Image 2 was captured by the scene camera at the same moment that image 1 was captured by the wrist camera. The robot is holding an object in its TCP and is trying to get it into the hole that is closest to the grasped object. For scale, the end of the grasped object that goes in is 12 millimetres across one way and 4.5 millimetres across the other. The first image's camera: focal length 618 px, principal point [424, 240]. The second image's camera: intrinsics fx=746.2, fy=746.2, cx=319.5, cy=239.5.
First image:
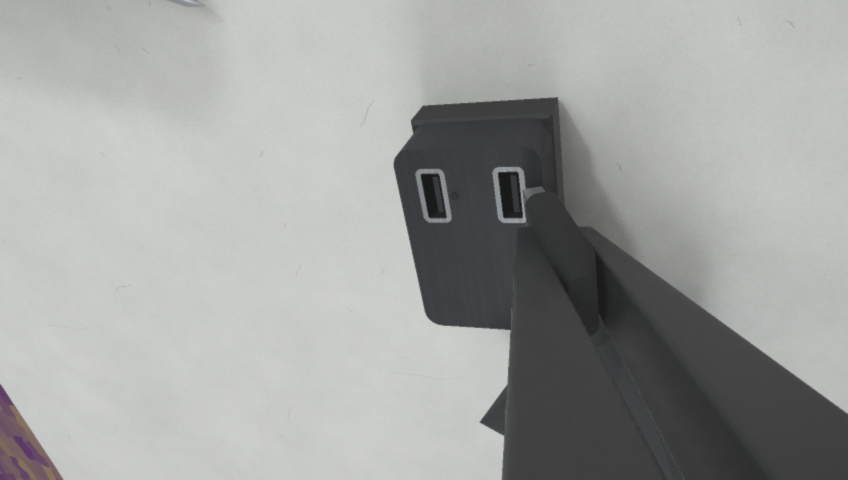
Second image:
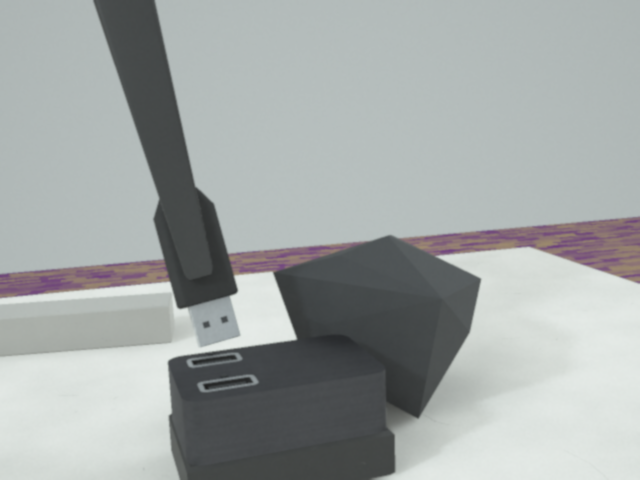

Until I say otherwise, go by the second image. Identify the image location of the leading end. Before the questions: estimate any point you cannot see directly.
[219, 342]
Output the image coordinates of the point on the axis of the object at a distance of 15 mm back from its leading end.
[205, 291]
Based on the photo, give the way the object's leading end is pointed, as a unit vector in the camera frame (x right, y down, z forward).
[0.28, 0.96, -0.09]
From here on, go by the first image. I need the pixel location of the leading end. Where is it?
[534, 212]
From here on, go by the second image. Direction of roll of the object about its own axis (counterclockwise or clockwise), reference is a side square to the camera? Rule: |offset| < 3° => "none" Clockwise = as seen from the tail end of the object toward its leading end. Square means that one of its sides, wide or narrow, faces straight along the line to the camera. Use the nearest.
Counterclockwise
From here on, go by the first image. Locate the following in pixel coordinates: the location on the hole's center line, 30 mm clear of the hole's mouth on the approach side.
[482, 269]
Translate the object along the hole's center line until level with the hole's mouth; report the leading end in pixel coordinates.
[536, 205]
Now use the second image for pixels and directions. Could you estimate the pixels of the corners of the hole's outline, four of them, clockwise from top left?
[190, 360], [234, 354], [238, 359], [193, 366]
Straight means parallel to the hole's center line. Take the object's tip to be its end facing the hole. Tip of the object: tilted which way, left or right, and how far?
11° to the right
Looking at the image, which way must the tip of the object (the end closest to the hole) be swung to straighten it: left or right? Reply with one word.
left
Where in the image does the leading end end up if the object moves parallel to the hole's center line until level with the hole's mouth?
[220, 352]
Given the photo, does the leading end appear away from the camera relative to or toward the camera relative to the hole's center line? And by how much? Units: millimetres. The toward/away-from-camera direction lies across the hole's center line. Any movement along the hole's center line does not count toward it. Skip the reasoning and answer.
Away, 6.2 mm
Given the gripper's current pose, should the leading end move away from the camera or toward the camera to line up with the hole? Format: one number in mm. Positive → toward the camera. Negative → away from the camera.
+6.2
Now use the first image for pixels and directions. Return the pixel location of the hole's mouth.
[510, 195]
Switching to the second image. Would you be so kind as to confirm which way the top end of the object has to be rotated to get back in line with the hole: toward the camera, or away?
Toward
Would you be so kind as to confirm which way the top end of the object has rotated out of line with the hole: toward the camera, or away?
Away
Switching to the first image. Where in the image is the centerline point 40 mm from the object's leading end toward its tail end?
[576, 293]
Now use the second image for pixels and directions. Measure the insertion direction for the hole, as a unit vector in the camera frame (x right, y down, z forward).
[0.04, 0.98, 0.18]
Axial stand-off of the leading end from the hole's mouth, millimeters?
3.0 mm
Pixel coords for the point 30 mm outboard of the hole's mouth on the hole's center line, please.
[207, 253]
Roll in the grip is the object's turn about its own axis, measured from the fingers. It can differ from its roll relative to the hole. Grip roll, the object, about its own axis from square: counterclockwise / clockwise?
Counterclockwise
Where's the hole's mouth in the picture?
[214, 360]
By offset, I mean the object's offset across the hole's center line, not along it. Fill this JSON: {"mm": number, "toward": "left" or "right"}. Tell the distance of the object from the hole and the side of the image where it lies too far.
{"mm": 1.8, "toward": "right"}
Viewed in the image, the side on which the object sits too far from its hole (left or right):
Right
